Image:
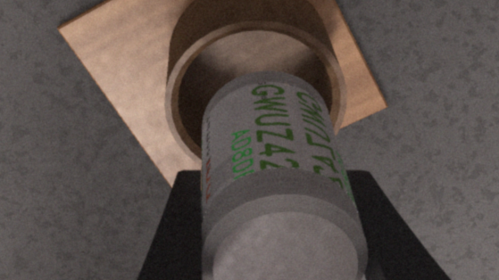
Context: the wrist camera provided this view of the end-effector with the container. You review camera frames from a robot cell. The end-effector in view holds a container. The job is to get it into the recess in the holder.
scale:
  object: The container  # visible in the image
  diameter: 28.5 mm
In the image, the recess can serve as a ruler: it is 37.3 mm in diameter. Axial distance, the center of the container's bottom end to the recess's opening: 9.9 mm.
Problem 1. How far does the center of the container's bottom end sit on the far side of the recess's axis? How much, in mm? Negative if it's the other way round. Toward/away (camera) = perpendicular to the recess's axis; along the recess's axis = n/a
-0.7
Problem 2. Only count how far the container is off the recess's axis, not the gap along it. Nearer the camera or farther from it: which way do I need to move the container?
Farther from it.
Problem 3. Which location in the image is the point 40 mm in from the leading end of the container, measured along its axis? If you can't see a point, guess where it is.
x=280, y=236
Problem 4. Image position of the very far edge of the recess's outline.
x=264, y=169
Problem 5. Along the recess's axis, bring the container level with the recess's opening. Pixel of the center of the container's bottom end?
x=261, y=101
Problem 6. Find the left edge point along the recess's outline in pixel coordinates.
x=178, y=116
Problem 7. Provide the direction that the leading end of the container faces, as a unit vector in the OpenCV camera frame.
[0.01, -0.50, 0.86]
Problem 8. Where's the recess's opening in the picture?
x=255, y=105
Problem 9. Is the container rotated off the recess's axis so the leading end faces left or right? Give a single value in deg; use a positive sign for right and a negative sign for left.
0
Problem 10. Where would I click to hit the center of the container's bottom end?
x=264, y=123
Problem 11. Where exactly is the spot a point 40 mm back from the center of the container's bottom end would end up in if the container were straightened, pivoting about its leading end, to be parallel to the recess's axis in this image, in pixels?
x=282, y=236
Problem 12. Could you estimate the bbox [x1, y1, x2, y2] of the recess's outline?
[178, 34, 333, 169]
